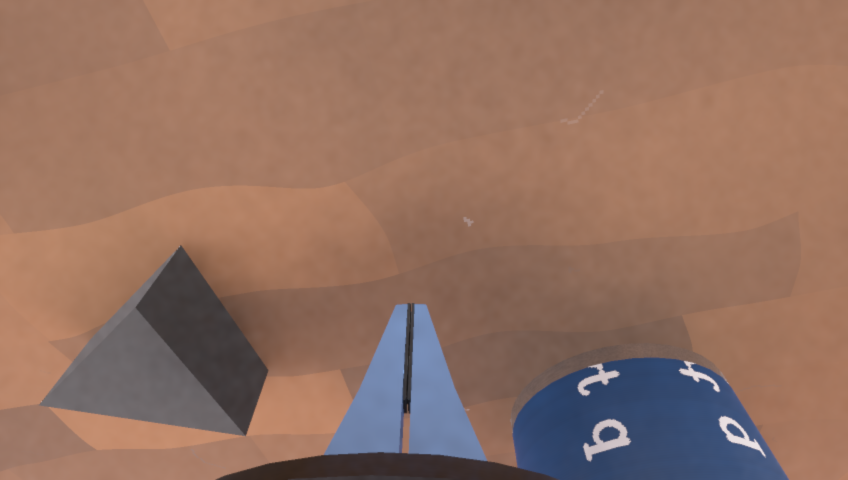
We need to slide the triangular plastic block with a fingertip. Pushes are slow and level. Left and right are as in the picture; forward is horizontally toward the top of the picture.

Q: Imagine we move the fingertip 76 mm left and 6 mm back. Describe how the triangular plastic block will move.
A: It slides, and turns counterclockwise by about 55° (seen from above).

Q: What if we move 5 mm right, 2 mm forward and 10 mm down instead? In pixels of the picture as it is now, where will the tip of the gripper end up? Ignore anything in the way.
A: (434, 274)
